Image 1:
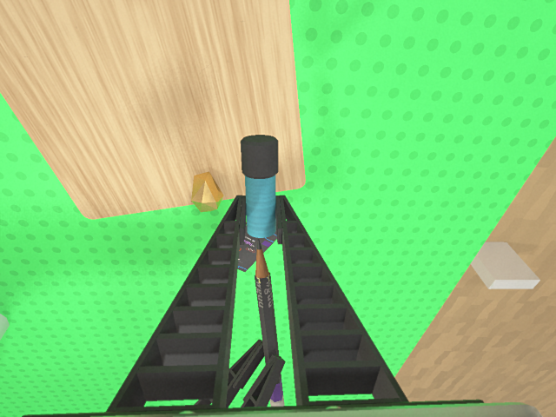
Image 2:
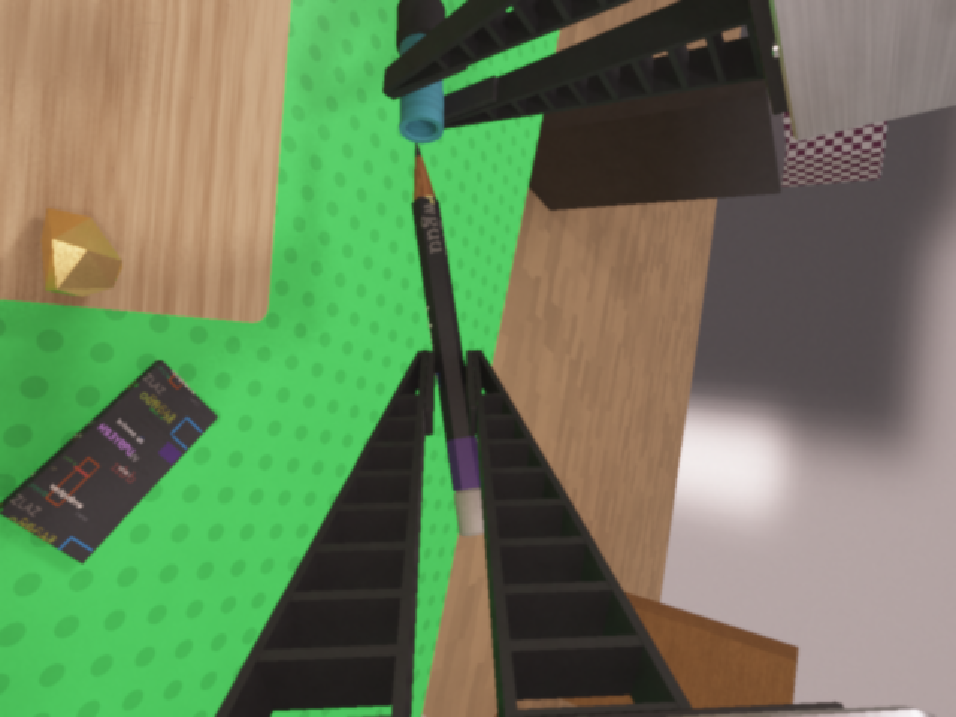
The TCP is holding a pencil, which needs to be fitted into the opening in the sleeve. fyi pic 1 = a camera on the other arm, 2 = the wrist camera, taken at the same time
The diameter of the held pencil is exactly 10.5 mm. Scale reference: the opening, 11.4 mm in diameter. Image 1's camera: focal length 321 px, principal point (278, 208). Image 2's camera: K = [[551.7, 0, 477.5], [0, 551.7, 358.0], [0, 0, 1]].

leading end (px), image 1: (258, 239)
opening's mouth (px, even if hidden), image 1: (261, 230)
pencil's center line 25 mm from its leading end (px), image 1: (262, 275)
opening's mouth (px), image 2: (421, 130)
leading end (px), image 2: (416, 144)
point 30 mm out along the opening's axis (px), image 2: (421, 201)
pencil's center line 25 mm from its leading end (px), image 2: (425, 203)
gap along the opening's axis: 6.7 mm
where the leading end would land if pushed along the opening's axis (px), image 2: (416, 128)
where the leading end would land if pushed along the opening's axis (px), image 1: (258, 230)
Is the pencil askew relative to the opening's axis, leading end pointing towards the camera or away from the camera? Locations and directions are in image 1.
away
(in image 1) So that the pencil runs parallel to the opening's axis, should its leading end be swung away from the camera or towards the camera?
towards
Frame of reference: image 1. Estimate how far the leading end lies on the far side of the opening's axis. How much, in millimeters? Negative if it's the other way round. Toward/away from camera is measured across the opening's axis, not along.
+0.9
